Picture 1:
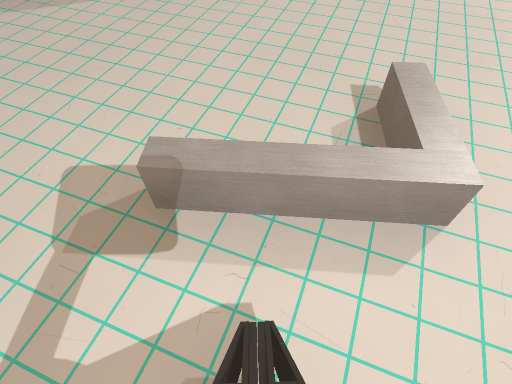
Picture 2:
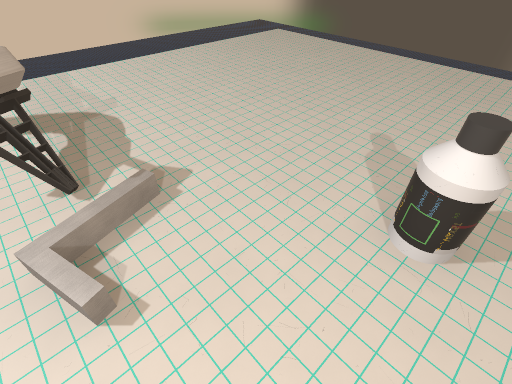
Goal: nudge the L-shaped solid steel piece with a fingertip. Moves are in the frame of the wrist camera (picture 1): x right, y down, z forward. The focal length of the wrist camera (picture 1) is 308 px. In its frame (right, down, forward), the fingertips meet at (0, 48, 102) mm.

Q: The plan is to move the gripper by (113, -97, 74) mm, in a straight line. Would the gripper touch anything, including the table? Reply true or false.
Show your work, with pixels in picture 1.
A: Path of the gripper's tip: (257, 337) to (456, 106)
Height above the table: 12 mm to 12 mm
After 67 mm, a finger hits the L-shaped solid steel piece at (378, 199).
Answer: true
